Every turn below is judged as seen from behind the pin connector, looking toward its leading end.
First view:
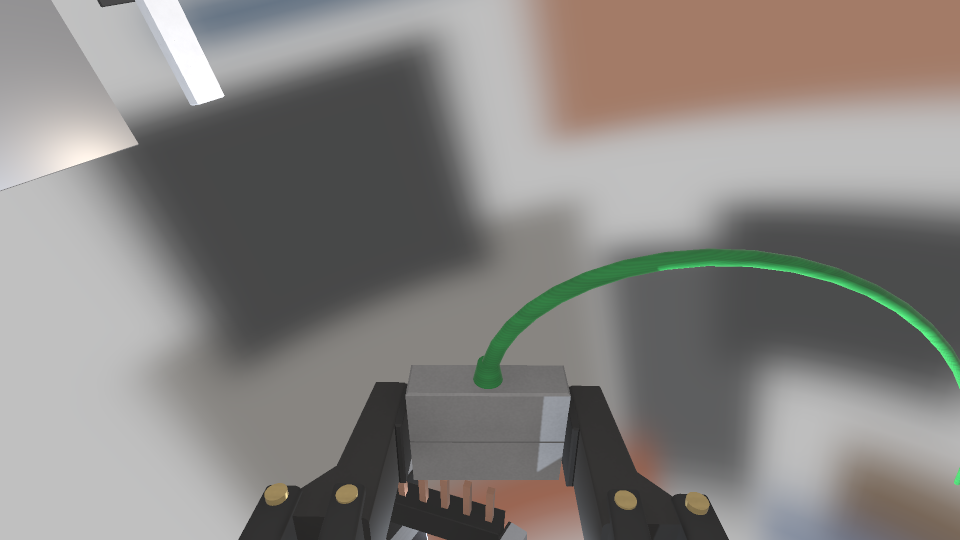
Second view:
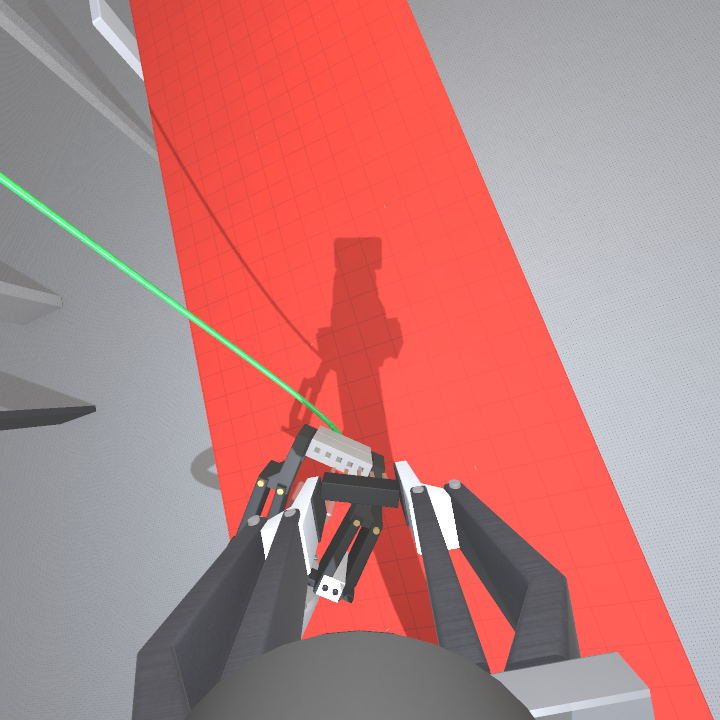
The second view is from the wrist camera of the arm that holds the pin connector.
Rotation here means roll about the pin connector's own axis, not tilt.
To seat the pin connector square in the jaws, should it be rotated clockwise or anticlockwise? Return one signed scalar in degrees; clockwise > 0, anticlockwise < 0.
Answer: -17
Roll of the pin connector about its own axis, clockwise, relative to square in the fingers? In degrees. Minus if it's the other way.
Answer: 17
